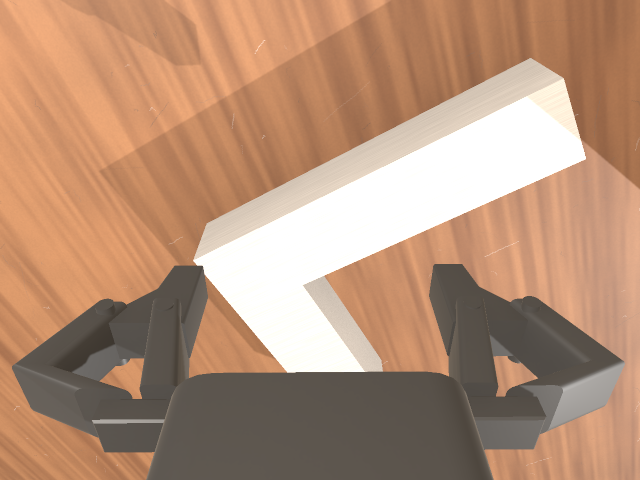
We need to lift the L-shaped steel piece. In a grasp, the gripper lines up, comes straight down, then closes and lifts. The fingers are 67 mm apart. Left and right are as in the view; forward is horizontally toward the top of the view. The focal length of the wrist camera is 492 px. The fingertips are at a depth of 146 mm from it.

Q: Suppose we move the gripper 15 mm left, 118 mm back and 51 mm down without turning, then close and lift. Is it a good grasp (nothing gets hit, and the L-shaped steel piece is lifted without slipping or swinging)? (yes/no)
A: no
